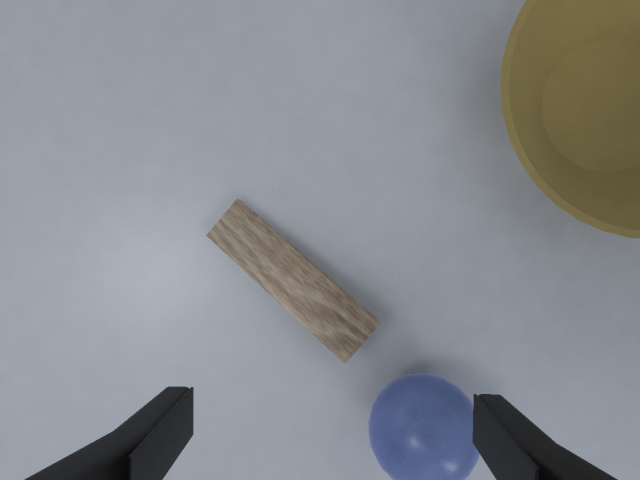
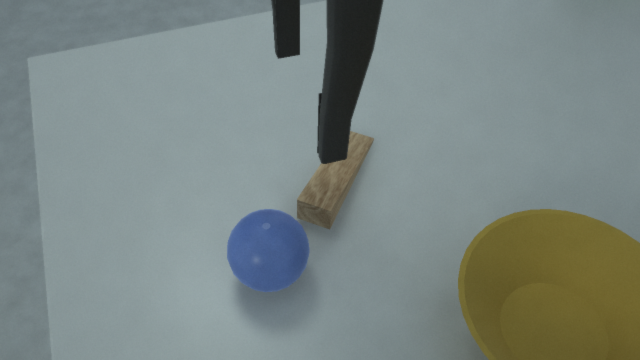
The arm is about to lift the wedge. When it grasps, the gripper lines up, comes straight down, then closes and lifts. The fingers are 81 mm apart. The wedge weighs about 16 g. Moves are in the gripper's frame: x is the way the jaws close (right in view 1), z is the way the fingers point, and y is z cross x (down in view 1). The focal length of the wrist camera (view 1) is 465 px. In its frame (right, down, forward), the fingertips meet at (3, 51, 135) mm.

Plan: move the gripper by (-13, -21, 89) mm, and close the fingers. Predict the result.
It slips out of the fingers as they lift.

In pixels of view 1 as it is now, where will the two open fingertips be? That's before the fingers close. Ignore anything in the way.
(222, 294) and (390, 297)
